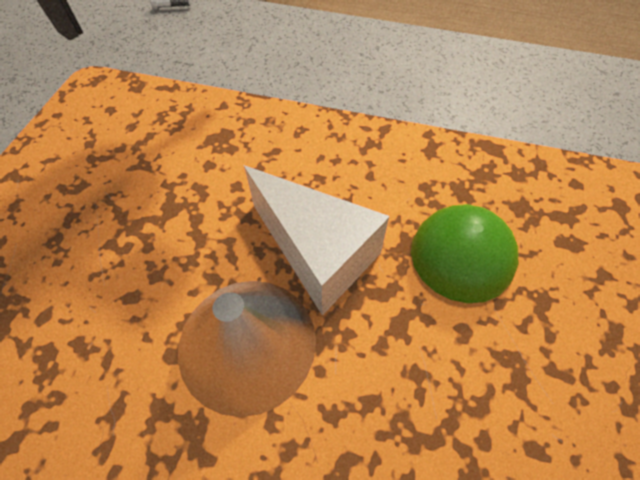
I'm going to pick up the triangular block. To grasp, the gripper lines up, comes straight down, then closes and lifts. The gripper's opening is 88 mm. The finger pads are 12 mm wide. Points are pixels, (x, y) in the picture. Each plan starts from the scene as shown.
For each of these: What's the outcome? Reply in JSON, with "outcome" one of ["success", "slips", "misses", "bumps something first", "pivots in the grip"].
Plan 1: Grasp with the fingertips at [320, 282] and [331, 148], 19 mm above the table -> {"outcome": "bumps something first"}
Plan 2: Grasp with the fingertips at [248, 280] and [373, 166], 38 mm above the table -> {"outcome": "bumps something first"}
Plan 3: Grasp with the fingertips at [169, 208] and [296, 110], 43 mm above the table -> {"outcome": "misses"}
